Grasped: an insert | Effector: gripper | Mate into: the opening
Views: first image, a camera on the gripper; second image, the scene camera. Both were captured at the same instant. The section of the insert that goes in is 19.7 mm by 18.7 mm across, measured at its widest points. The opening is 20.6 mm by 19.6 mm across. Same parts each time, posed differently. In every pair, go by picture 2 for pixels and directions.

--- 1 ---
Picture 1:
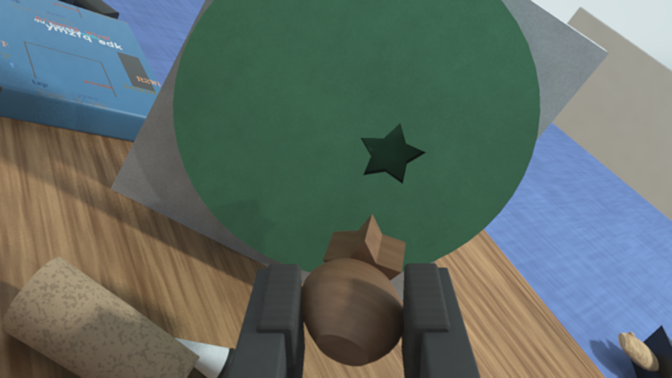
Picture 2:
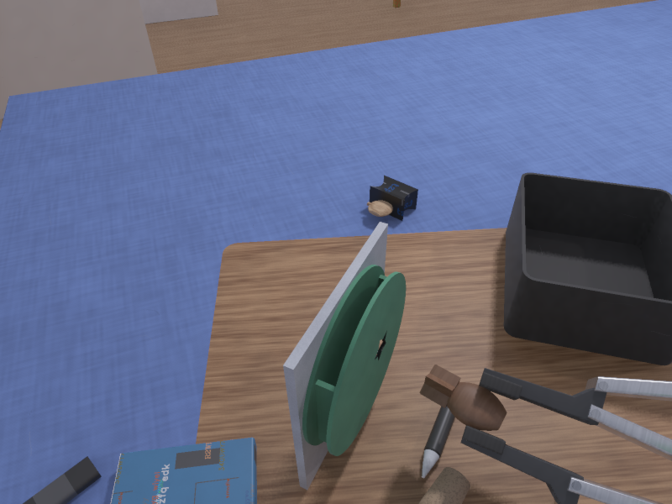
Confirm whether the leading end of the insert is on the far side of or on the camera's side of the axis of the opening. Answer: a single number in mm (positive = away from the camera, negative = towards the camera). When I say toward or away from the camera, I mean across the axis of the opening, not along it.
+12.6
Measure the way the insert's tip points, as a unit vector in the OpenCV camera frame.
[-0.81, -0.38, 0.45]

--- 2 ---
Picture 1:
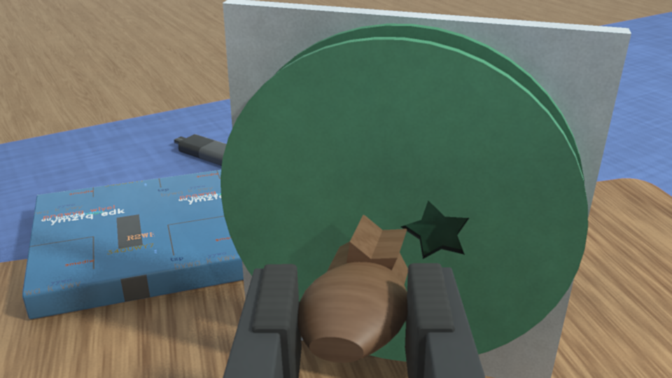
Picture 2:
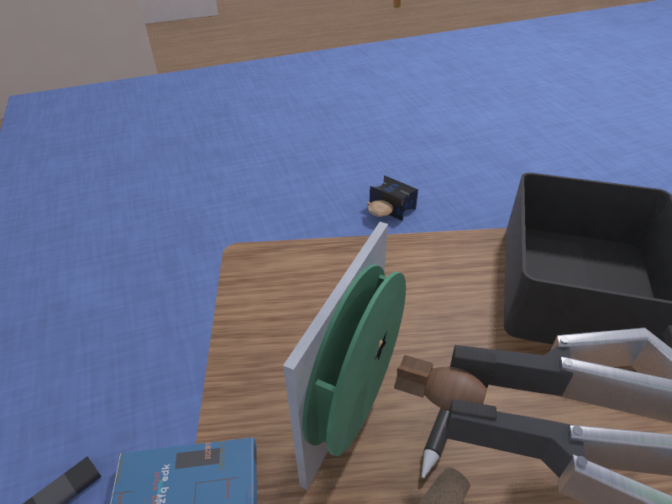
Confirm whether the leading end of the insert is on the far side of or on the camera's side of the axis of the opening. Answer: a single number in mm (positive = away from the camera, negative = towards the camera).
-10.8
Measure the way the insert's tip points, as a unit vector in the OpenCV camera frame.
[-0.90, -0.20, 0.39]

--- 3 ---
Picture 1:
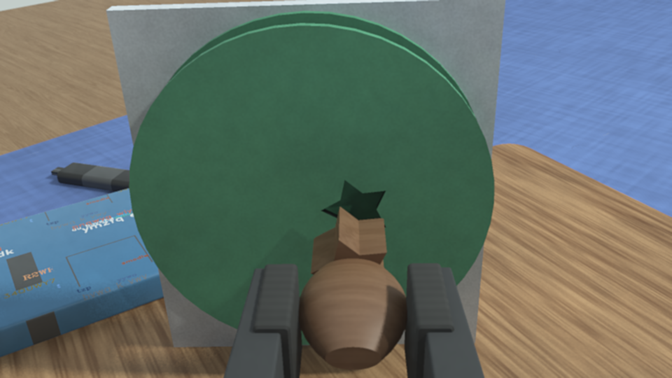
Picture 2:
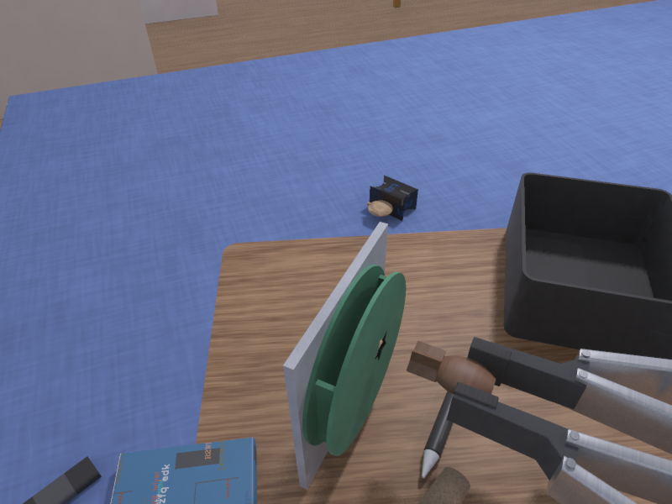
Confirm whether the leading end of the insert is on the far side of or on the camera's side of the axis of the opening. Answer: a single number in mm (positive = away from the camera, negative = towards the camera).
-3.3
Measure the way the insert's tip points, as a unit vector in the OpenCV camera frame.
[-0.90, -0.29, 0.33]

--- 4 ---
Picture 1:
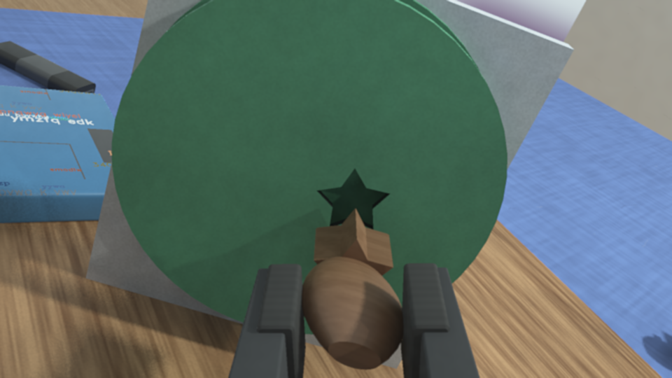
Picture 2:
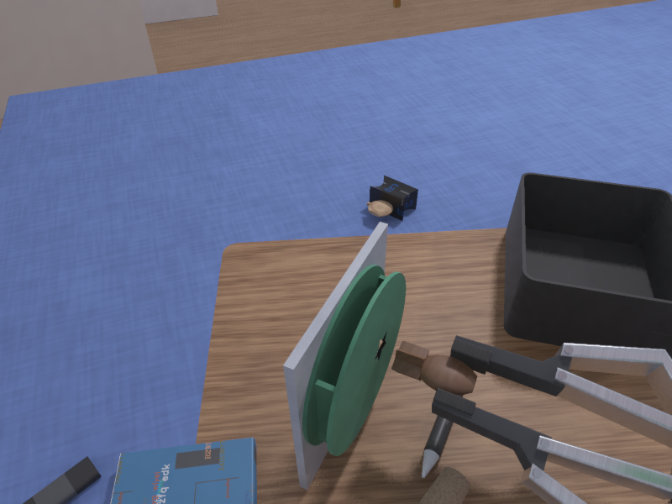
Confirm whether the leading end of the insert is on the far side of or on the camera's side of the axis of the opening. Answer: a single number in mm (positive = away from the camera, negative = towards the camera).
+5.8
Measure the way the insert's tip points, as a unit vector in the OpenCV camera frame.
[-0.90, -0.26, 0.36]

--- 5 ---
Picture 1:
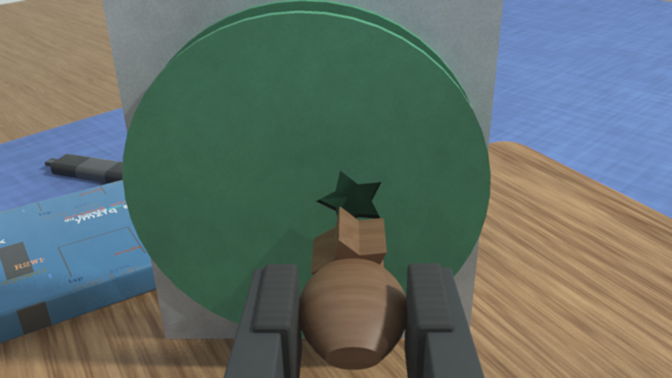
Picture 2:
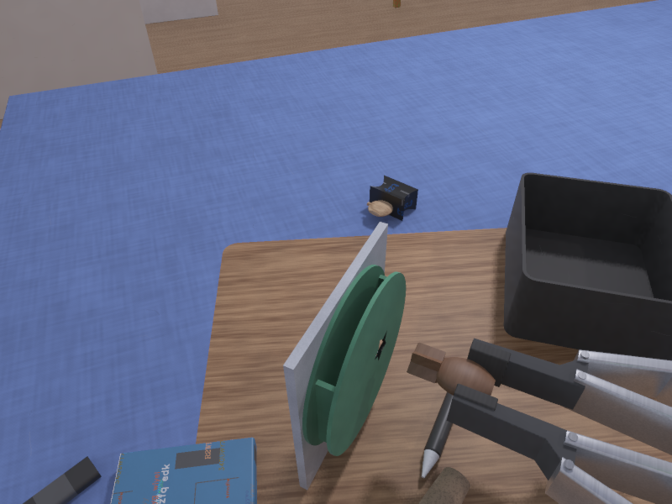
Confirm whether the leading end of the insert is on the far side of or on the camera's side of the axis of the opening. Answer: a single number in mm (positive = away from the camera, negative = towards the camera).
0.0
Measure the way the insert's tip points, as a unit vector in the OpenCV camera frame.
[-0.90, -0.29, 0.33]

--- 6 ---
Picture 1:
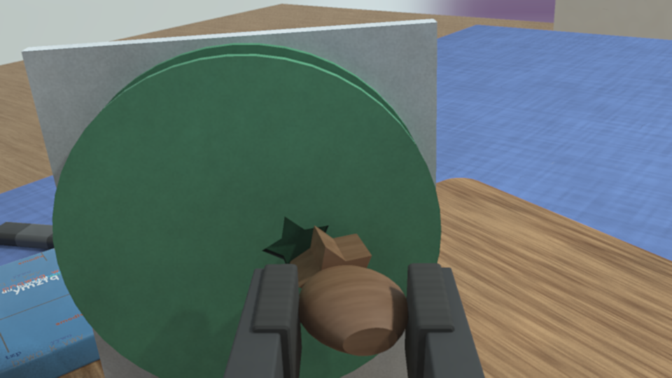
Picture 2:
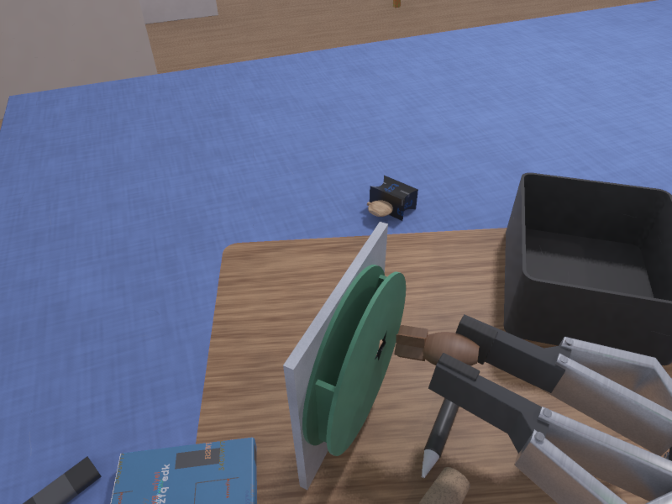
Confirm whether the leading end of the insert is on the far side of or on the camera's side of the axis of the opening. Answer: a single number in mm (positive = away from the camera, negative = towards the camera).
+3.9
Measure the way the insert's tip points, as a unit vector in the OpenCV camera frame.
[-0.95, -0.10, 0.31]
